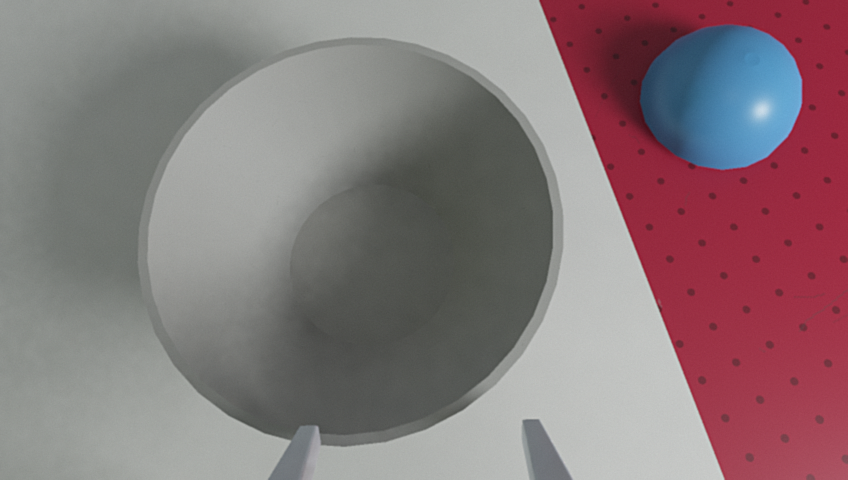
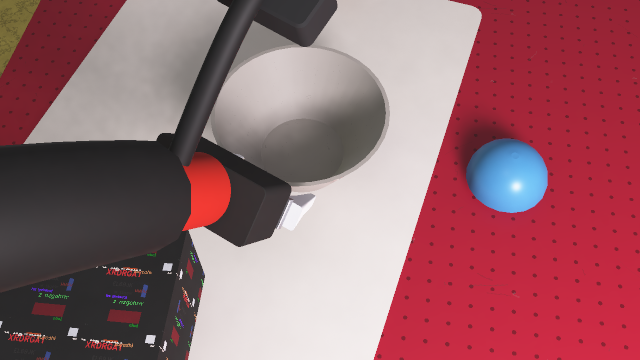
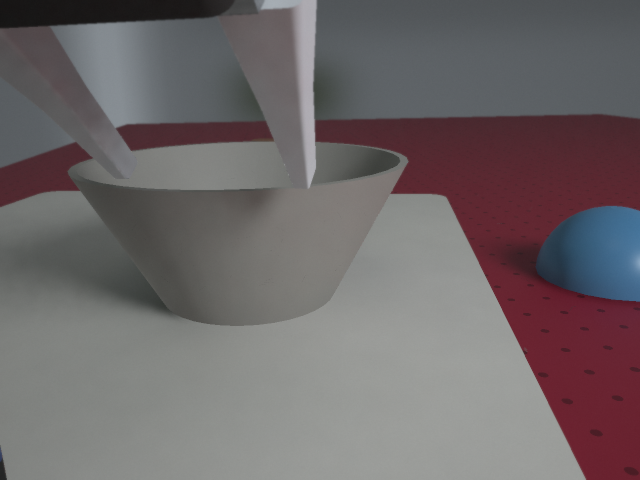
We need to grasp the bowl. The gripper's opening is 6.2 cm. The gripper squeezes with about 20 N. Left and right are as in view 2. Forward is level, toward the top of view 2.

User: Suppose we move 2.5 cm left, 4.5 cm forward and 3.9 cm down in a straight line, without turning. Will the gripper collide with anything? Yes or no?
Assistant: Yes
